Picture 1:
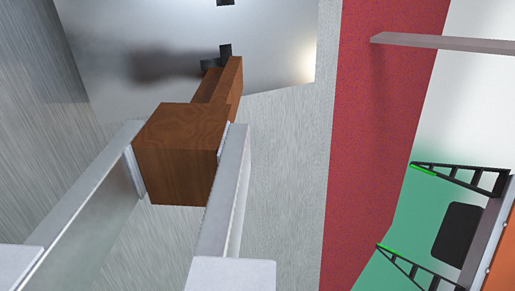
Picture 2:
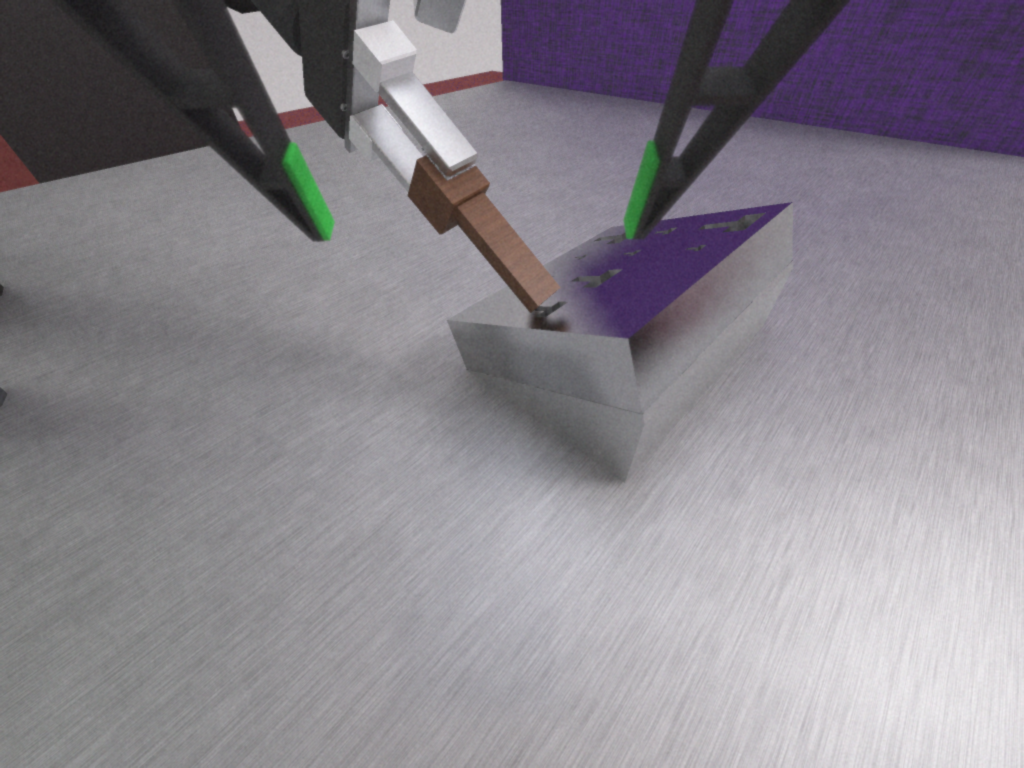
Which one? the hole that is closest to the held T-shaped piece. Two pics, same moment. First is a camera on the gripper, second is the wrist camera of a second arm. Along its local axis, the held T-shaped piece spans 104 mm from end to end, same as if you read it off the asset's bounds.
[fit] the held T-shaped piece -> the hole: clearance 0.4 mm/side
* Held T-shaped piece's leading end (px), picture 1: [226, 72]
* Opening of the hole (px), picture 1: [216, 63]
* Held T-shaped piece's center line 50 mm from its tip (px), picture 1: [211, 108]
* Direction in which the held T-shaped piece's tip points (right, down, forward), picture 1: [0.07, -0.59, 0.81]
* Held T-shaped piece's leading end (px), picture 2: [541, 304]
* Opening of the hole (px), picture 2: [544, 308]
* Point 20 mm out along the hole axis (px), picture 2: [536, 278]
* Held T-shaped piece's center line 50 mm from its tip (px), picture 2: [489, 240]
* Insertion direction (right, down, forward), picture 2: [0.30, 0.84, 0.46]
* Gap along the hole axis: 5.7 mm
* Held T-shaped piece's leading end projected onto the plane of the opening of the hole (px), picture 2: [543, 312]
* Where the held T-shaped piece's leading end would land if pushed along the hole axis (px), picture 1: [223, 70]

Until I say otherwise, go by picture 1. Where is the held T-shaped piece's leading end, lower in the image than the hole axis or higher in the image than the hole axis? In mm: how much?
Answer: Lower, 5.0 mm

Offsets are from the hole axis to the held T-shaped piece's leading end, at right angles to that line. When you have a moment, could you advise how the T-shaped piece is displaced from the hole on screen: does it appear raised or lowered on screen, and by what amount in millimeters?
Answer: Lowered, 5.0 mm

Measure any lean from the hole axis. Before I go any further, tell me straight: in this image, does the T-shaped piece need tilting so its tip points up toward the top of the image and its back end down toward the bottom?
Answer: No

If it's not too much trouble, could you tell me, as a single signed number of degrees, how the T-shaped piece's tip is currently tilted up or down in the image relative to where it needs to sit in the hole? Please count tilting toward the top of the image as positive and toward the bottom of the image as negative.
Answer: +7°

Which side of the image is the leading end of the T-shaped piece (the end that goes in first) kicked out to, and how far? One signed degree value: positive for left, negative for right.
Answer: -29°
